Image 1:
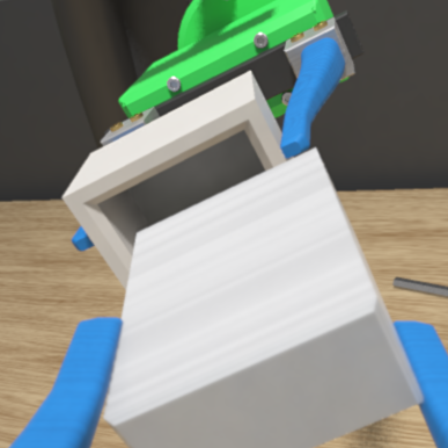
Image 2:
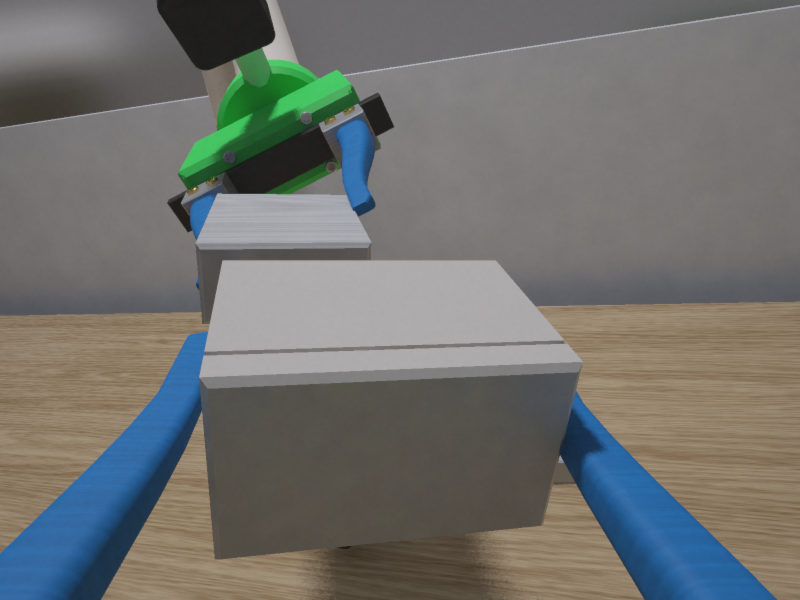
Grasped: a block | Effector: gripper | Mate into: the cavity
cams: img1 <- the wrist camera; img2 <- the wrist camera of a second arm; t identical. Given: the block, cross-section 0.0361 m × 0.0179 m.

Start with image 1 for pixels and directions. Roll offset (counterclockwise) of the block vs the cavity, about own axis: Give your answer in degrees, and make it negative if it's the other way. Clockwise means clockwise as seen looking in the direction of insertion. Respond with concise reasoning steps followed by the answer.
Across its leading end, its midline runs from (166, 265) to (329, 189)
Matched to the cavity, that would run from (167, 266) to (328, 188)
So it's rolled about 1° clockwise
Answer: -1
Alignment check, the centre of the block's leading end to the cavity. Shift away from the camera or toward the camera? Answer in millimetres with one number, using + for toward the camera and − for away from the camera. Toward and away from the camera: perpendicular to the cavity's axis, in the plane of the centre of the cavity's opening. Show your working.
Image 1: leading end at (246, 228), cavity at (190, 206)
Image 2: leading end at (287, 284), cavity at (362, 333)
Let g be the gap along the axis, d the offset away from image 1's camera, and s the offset to the right in image 1
s ≈ 11.6 mm
In image 1 it looks 2.3 mm out along the axis: 0.35 g + 0.93 d - 0.1 s = 2.3
In image 2 it looks 14.3 mm out along the axis: 0.51 g - 0.83 d - 0.24 s = 14.3
Solving: g = 24.5 mm, d = -5.5 mm
Answer: -5.5
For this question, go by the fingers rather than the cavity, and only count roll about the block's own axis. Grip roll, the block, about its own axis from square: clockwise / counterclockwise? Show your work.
Across its leading end, its midline runs from (166, 265) to (329, 189)
Square in the fingers, that would run from (154, 227) to (335, 229)
So it's rolled about 28° counterclockwise
Answer: Counterclockwise
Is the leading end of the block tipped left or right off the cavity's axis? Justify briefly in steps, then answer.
Leading end at (246, 228)
50 mm back along its center line: (268, 403)
If it were straight, that would be at (254, 381)
The difference has a component of 16.5 px right
At about 7.99 px/mm, that's 16.5 / 7.99 = 2.1 mm
Its back end leans asin(2.1 / 50) = 2° that way, so its leading end points left
Answer: Left
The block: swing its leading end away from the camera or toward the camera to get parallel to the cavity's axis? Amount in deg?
4 deg away
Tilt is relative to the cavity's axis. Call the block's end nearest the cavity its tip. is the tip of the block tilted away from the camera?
no
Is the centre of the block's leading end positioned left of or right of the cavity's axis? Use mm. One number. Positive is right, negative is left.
11.6
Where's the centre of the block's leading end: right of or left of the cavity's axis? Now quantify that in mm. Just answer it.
11.6 mm right
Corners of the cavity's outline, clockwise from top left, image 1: (95, 207), (244, 131), (282, 205), (140, 274)
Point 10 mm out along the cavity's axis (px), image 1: (187, 222)
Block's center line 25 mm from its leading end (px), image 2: (285, 250)
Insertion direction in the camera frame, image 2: [0.20, 0.44, -0.87]
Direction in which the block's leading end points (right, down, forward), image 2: [0.21, 0.37, -0.91]
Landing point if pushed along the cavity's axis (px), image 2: (289, 342)
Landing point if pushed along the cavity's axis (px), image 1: (244, 186)
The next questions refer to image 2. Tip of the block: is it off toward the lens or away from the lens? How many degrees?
Toward the lens, 5°
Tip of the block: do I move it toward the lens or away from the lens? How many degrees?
Away from the lens, 5°
